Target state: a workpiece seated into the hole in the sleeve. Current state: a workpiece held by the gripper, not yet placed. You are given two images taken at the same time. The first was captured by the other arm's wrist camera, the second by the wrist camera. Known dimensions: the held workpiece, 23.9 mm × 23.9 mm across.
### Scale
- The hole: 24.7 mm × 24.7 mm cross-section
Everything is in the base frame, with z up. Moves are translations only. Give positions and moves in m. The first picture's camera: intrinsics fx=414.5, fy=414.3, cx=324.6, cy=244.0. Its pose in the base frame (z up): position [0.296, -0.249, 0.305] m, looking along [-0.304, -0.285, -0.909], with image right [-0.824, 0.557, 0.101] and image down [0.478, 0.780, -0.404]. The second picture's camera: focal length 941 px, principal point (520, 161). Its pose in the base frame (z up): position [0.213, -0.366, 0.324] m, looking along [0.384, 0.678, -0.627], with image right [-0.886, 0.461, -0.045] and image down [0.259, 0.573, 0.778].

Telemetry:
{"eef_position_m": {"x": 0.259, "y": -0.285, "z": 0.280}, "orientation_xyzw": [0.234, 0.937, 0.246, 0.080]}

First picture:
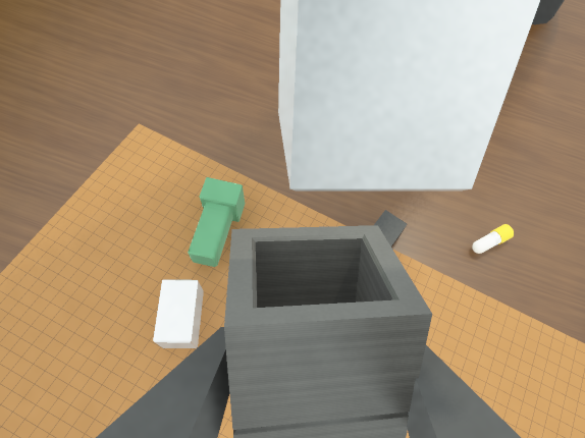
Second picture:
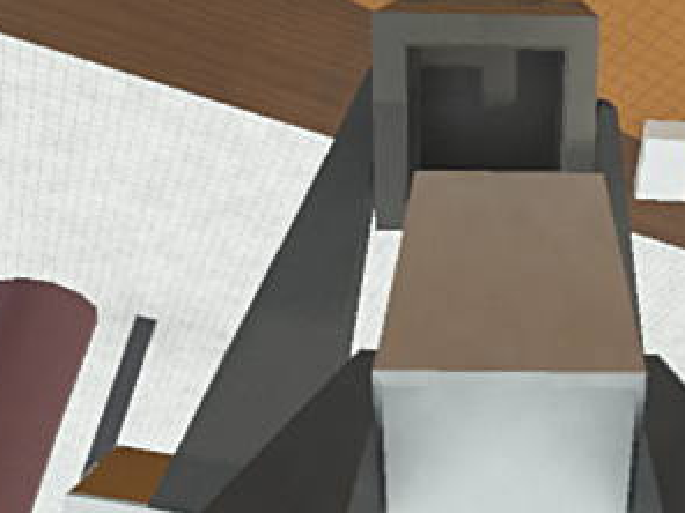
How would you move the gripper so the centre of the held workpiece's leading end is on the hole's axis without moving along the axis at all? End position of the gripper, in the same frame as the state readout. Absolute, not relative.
{"x": 0.259, "y": -0.295, "z": 0.273}

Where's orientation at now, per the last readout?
[0.234, 0.937, 0.246, 0.080]

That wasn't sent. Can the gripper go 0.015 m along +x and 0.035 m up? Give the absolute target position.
{"x": 0.274, "y": -0.285, "z": 0.315}
